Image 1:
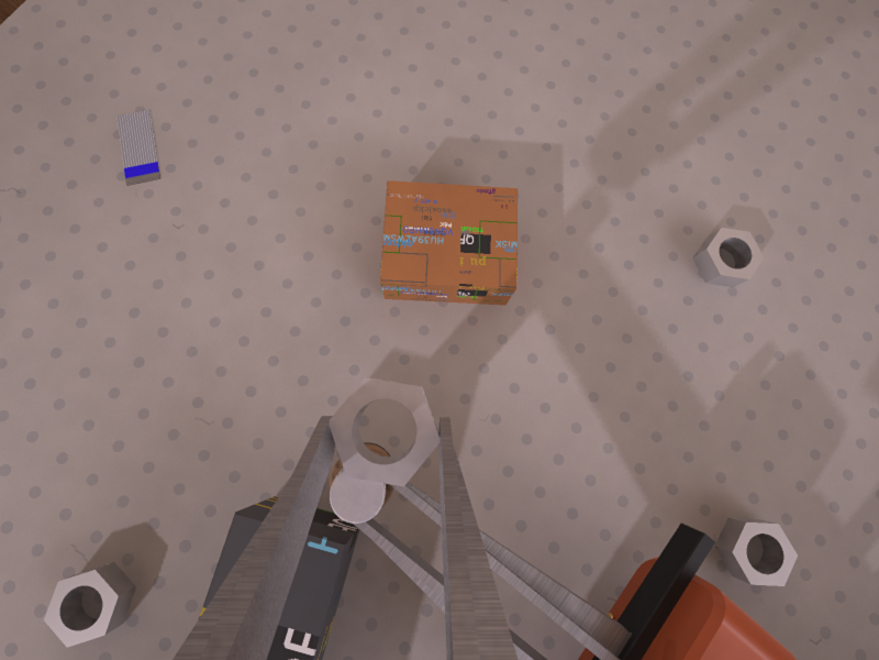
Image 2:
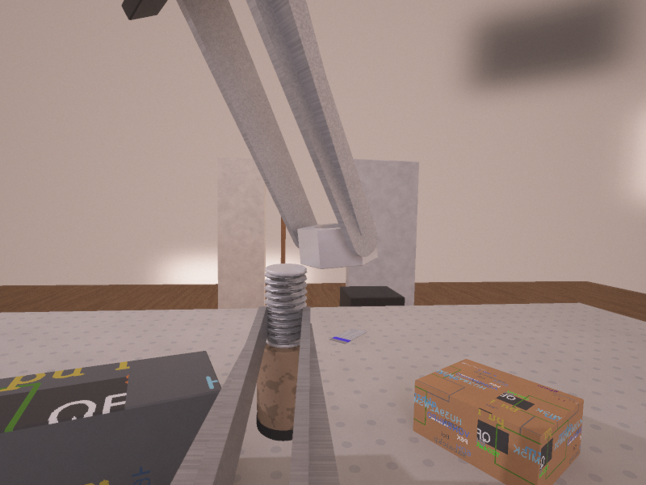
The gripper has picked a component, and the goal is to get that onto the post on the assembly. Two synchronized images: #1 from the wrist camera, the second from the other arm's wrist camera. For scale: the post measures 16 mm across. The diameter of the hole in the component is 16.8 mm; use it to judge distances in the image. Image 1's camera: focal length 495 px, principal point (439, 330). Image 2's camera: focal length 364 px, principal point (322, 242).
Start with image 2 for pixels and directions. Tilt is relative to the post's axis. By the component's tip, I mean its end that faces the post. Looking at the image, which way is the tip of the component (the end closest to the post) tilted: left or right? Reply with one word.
right
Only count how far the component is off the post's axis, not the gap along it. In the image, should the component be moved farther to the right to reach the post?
No
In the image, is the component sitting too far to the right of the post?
Yes
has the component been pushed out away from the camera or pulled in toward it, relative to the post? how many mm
pushed out away from the camera, 5.4 mm
